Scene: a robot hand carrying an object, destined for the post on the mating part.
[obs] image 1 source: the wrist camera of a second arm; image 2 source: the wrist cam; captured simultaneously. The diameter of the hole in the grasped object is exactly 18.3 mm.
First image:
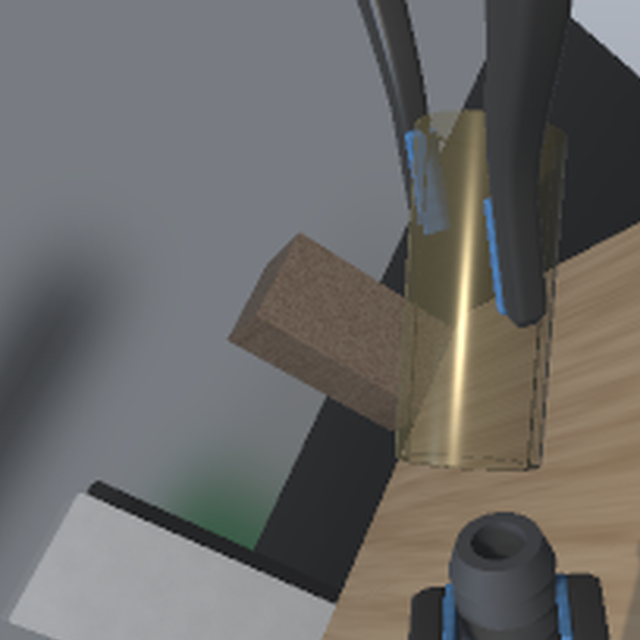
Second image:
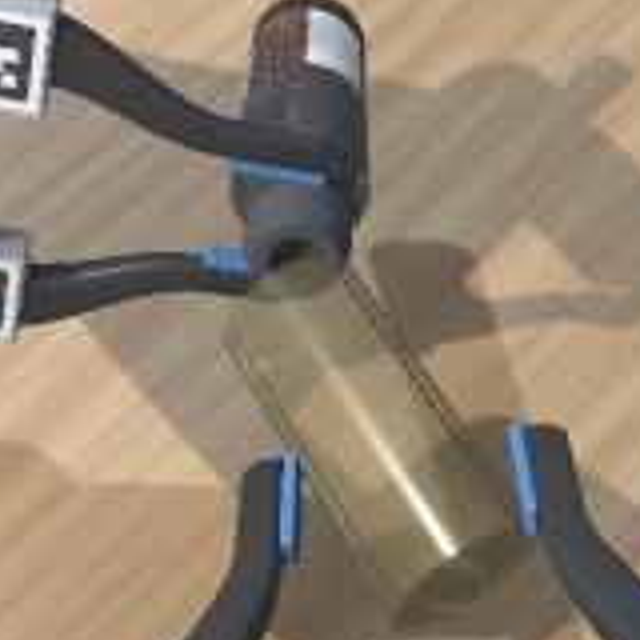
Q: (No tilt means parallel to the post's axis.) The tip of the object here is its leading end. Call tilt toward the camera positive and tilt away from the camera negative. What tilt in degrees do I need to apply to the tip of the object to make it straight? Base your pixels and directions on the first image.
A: -32.5°
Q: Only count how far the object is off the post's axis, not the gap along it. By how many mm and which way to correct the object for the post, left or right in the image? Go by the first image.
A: 2.8 mm right
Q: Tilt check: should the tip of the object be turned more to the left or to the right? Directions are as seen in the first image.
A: right
